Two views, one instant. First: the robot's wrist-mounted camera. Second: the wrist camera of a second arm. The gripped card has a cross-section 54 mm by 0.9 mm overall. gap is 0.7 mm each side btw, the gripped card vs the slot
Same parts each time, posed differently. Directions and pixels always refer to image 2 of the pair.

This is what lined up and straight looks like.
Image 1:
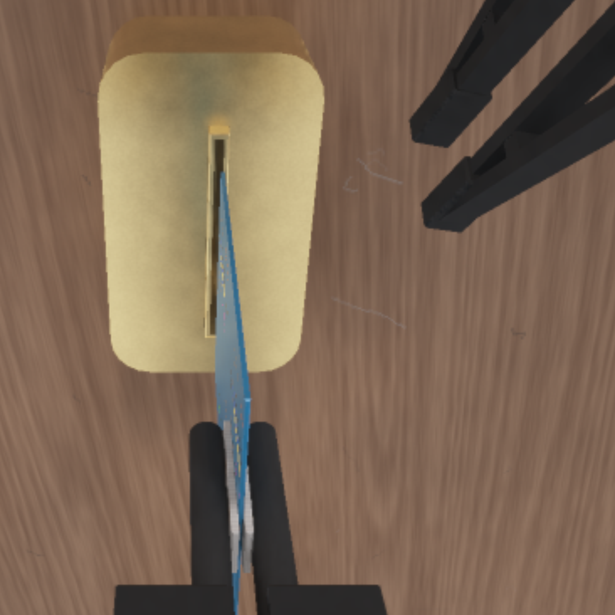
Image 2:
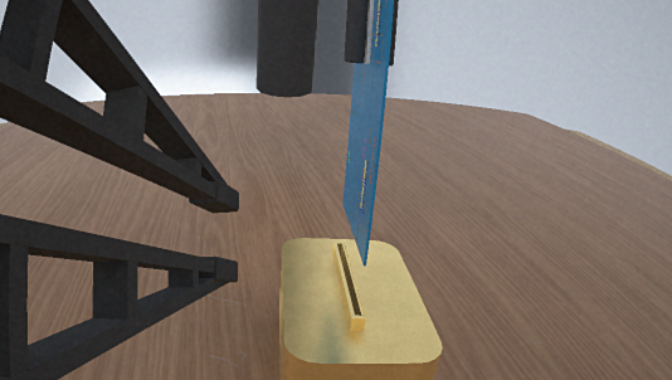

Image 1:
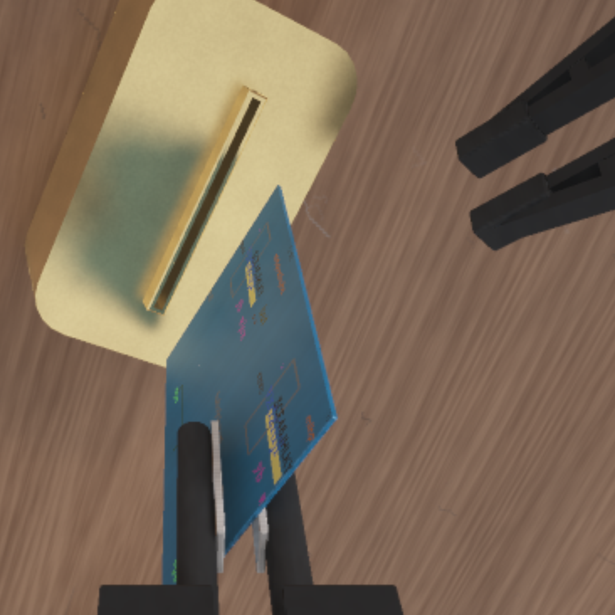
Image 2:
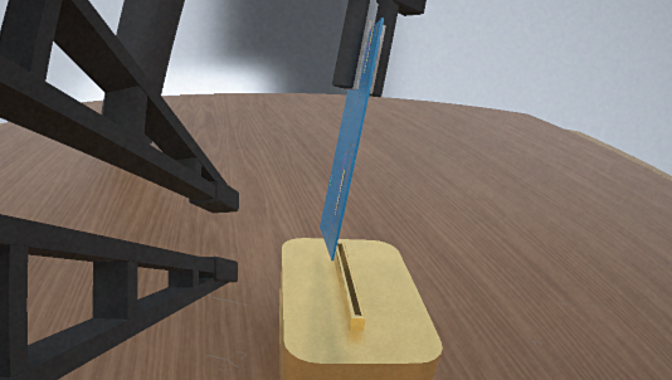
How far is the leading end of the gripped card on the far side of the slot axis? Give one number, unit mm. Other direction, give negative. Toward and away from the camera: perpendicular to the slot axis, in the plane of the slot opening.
+11
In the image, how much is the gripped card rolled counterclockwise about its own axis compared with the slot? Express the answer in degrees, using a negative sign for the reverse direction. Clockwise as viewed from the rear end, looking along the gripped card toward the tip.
-2
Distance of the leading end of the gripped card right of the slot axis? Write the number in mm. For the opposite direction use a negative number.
-10
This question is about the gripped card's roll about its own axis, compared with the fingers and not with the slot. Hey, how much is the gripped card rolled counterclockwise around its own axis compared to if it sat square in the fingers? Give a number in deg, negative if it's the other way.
-28
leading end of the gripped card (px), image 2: x=325, y=242
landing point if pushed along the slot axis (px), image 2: x=324, y=259

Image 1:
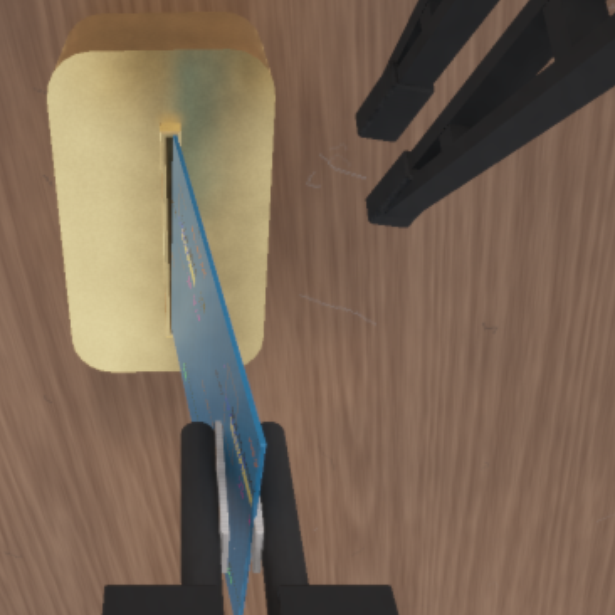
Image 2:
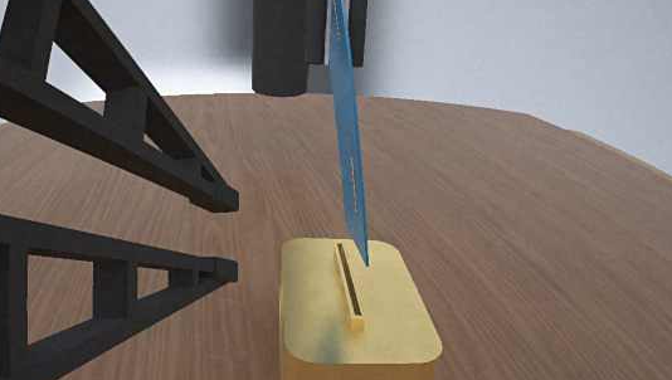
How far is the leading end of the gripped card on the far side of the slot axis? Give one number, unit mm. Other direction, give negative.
-10
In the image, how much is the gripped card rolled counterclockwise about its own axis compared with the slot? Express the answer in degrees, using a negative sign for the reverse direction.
-1
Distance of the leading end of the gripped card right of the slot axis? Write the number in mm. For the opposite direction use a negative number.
+1
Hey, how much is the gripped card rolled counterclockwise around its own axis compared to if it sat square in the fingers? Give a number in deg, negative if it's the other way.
-1
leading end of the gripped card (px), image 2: x=355, y=242
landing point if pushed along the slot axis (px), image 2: x=349, y=288

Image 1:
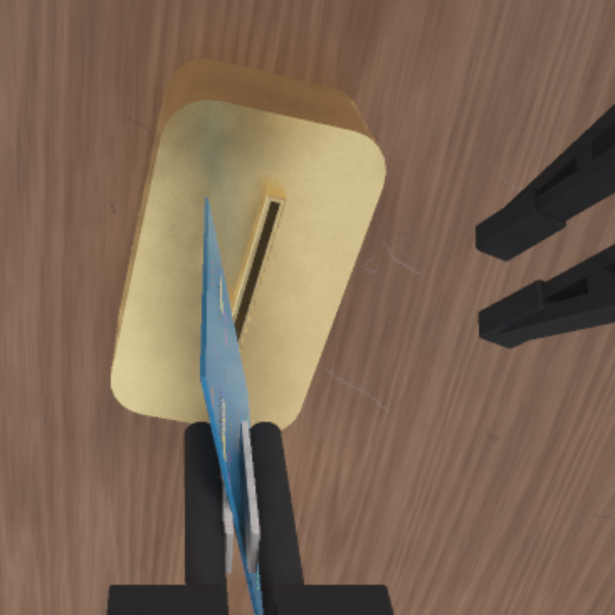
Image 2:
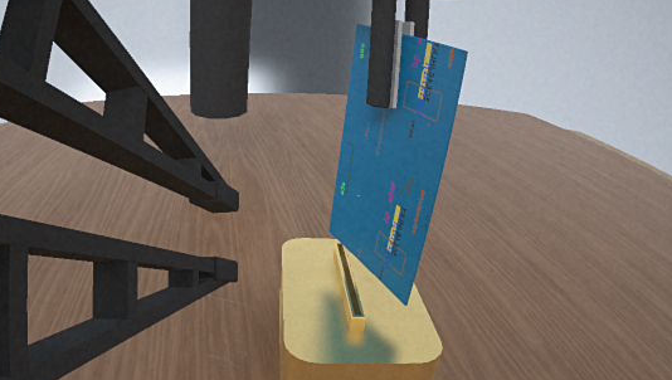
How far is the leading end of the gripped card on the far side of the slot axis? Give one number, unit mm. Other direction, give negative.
-1
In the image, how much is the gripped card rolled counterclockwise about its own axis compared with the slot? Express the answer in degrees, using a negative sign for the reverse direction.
+25
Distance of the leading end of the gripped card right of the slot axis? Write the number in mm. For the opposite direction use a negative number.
+6
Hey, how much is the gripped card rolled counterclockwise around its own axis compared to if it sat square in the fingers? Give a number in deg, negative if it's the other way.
+12
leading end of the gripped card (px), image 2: x=364, y=264
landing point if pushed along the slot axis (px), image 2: x=362, y=278
